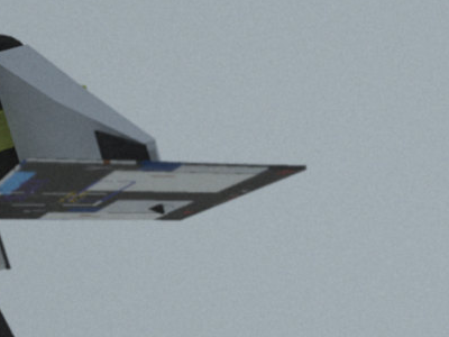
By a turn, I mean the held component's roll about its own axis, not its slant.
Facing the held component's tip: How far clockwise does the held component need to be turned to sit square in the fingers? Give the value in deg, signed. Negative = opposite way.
-20
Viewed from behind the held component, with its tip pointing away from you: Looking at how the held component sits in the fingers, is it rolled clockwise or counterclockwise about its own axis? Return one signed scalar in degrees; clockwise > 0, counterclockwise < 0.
-20
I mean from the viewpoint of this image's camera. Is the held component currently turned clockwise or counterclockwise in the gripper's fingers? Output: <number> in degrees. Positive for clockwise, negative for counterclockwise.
20
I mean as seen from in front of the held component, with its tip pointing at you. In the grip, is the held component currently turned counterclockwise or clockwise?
clockwise
